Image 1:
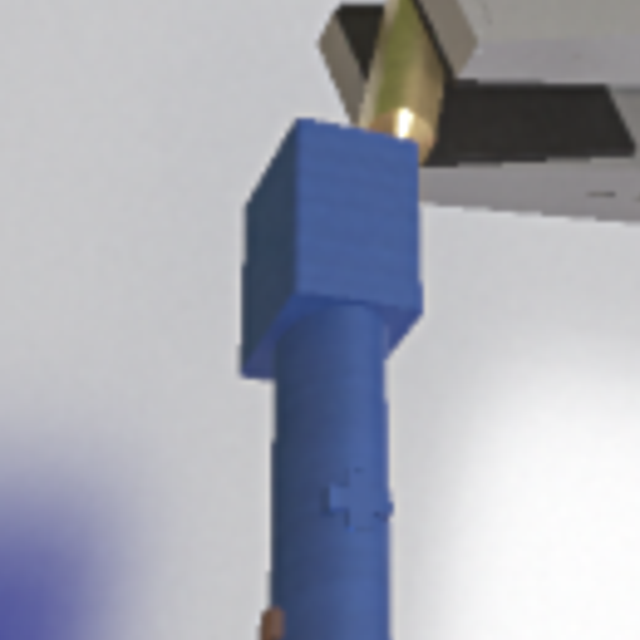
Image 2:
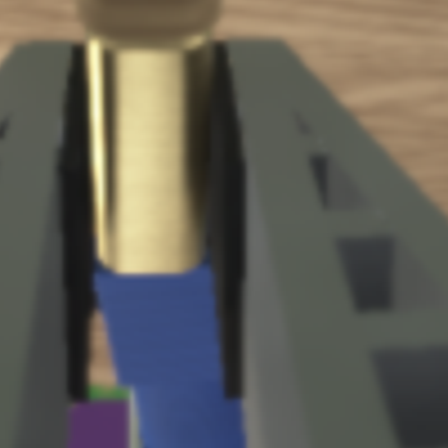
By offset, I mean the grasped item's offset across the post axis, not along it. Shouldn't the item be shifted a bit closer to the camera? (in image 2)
Yes
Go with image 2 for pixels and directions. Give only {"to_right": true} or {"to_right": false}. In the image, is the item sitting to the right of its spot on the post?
{"to_right": true}
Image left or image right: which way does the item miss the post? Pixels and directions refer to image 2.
Image right
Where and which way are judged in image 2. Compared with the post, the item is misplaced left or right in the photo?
Right
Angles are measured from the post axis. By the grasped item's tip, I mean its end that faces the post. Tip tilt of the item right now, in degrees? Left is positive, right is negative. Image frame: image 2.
+7°
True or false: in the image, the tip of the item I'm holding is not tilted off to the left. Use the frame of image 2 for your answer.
False
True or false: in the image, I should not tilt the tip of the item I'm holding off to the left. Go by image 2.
True
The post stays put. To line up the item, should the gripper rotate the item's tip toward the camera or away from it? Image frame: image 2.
Rotate the tip 12° toward the camera.
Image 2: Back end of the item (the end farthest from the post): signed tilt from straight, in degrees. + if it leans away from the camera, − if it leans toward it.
-12°
